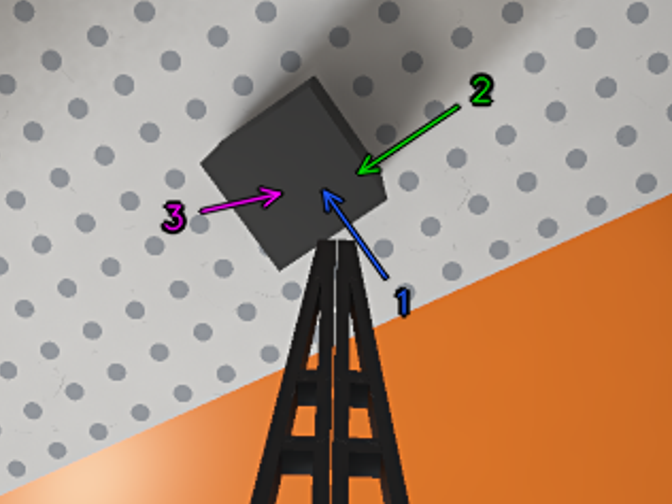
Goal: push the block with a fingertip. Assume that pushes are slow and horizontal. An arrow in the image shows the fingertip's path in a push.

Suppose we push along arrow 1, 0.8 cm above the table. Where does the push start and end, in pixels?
From (385, 277) to (324, 191)

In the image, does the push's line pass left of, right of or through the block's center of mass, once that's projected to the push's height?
Through it

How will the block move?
It slides along with almost no turn.
